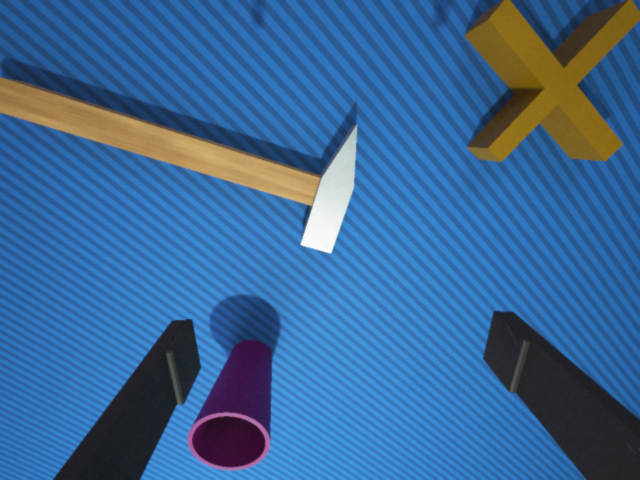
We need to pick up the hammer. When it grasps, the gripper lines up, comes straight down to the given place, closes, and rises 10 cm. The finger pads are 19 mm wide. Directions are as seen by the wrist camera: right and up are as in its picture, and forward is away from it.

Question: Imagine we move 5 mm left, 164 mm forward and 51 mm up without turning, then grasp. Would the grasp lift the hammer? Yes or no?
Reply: Yes
